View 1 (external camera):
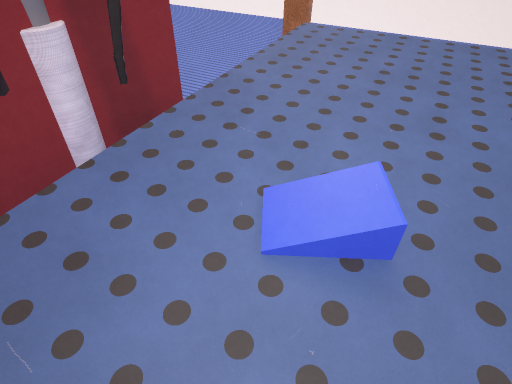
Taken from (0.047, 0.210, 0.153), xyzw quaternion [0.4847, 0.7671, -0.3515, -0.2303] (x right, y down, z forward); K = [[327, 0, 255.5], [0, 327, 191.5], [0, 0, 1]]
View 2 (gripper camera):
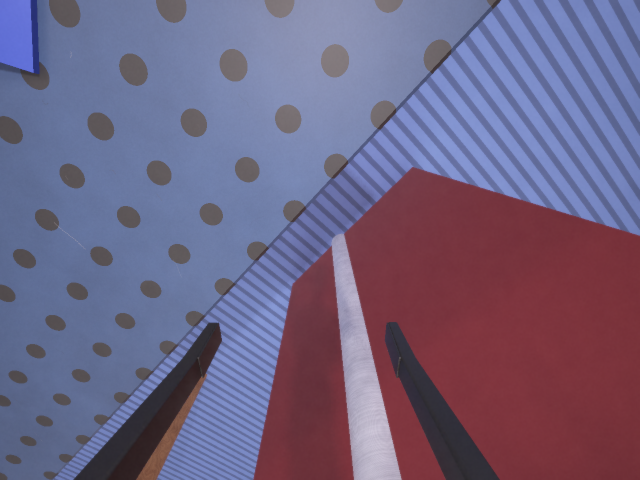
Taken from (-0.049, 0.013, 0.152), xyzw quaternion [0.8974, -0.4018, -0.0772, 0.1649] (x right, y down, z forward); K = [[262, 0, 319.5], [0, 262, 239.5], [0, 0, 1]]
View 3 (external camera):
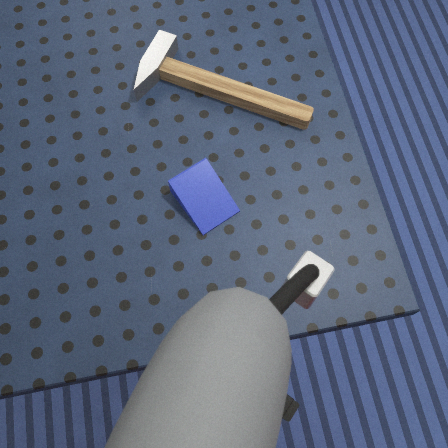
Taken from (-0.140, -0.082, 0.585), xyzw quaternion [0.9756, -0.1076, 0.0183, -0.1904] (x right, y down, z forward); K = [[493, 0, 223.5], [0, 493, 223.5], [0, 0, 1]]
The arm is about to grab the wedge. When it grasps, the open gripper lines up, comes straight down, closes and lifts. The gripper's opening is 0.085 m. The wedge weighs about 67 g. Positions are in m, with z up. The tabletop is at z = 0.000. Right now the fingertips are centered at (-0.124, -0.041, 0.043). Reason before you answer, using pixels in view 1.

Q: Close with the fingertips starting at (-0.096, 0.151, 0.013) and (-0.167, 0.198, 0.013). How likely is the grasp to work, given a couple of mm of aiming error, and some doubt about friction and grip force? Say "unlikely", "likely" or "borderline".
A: Open fingertips: (264, 203) and (360, 163)
Their height above the table: 0.013 m
Way in: clear.
The fingers overlap it by 0.008 m from their tips.
They meet a corner or a slope.
That's too steep for friction to hold.
Answer: unlikely
